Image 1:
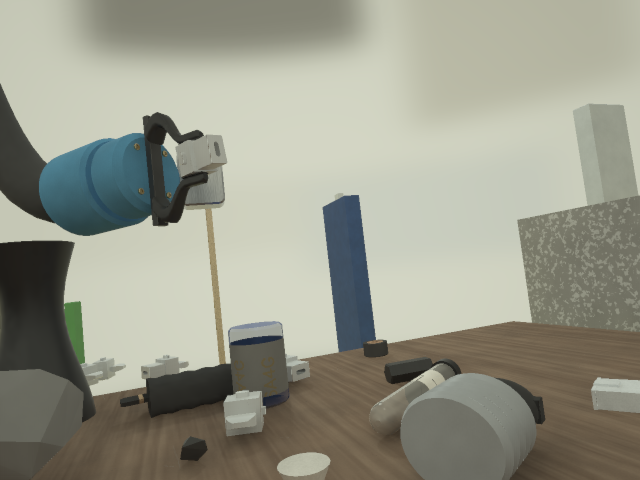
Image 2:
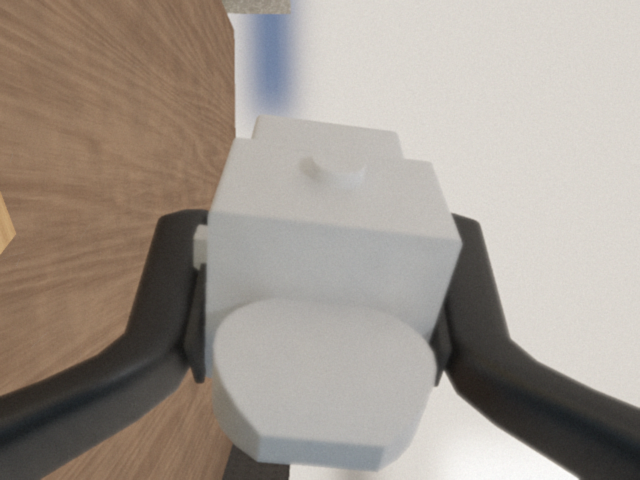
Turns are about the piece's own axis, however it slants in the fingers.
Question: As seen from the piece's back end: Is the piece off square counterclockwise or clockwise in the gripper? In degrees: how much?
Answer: clockwise, 7.0°

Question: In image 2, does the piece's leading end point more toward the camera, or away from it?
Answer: away

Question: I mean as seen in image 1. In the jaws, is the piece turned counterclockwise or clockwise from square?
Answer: counterclockwise

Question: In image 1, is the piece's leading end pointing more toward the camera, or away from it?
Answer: toward

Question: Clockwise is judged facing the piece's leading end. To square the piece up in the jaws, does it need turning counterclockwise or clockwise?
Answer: clockwise
